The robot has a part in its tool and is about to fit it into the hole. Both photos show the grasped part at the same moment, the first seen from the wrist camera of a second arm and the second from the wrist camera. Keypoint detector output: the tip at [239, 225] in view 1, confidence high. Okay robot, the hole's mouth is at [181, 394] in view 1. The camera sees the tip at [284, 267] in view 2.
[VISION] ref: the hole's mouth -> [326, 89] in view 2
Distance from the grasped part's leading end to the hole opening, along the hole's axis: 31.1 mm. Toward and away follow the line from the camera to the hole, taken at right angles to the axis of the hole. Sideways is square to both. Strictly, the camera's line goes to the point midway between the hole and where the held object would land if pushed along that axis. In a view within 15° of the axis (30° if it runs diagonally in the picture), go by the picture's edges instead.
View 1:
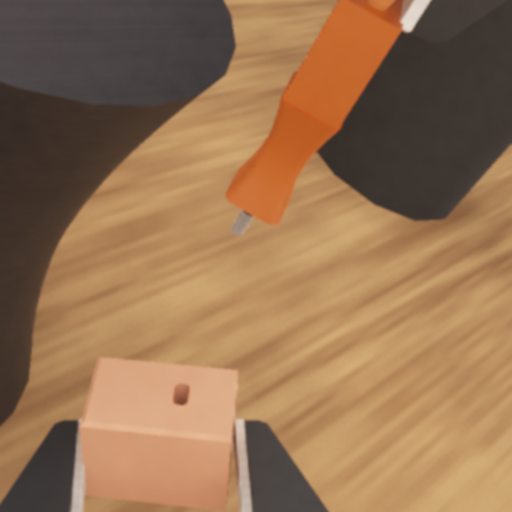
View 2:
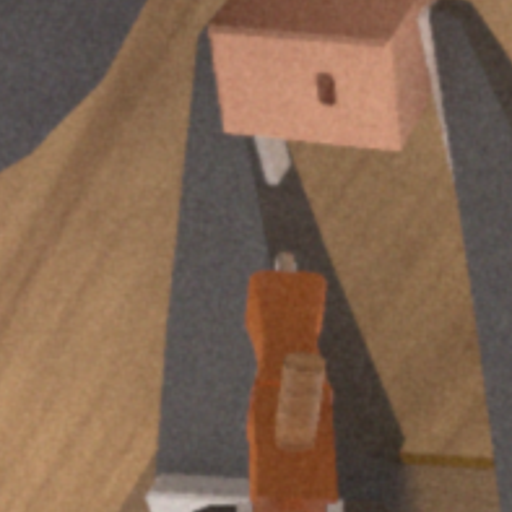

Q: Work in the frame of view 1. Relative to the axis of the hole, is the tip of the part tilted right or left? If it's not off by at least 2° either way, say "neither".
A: left
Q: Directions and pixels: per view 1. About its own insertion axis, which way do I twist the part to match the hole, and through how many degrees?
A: Counterclockwise, through 12 degrees.
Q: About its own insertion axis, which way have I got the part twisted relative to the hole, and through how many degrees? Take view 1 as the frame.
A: Clockwise, through 12 degrees.
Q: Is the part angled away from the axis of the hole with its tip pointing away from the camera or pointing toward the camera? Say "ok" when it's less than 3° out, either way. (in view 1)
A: away
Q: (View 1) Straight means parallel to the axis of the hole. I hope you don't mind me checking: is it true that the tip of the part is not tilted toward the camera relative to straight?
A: Yes
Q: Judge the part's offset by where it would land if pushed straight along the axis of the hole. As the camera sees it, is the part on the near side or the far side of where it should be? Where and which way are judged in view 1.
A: the near side
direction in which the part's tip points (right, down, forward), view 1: [-0.35, 0.63, 0.69]
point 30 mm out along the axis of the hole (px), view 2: [222, 248]
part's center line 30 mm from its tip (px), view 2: [292, 499]
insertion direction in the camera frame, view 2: [0.35, -0.59, 0.73]
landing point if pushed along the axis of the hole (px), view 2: [385, 98]
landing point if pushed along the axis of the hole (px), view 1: [228, 401]
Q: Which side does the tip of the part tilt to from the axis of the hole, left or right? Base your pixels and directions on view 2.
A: left
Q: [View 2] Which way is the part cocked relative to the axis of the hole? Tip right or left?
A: left
